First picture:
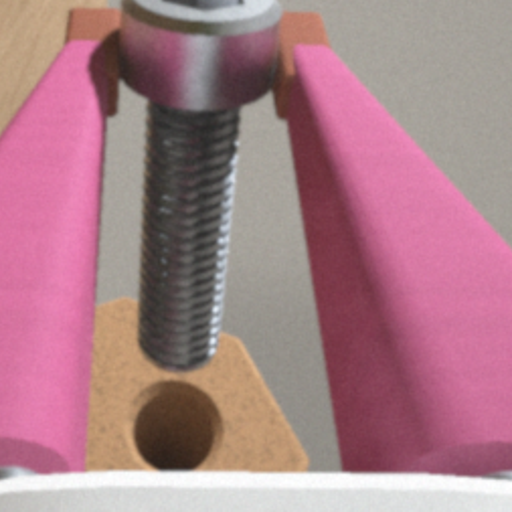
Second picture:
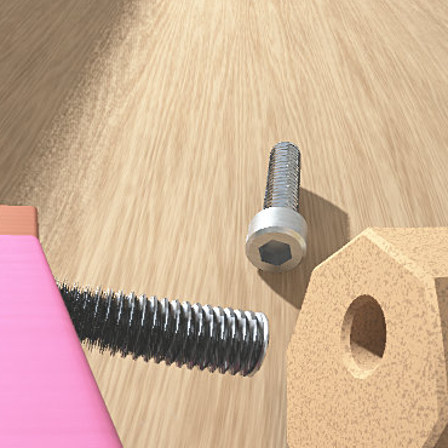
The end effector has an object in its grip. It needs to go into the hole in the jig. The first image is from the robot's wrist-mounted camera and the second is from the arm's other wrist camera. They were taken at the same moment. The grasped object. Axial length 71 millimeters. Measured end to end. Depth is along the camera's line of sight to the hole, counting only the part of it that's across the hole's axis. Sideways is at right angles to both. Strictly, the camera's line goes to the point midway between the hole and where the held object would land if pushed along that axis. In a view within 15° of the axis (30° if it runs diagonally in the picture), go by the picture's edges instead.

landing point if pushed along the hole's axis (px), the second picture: [361, 340]
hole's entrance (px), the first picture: [173, 426]
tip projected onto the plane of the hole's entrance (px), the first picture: [170, 429]
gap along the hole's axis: 29 mm
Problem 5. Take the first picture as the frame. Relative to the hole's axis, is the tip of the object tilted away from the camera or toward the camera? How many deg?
toward, 8.3 degrees
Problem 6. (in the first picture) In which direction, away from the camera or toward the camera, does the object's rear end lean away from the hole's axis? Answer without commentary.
away
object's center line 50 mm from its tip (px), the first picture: [193, 112]
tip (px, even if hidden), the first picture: [177, 341]
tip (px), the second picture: [257, 344]
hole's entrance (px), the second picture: [362, 336]
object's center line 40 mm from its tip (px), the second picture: [89, 317]
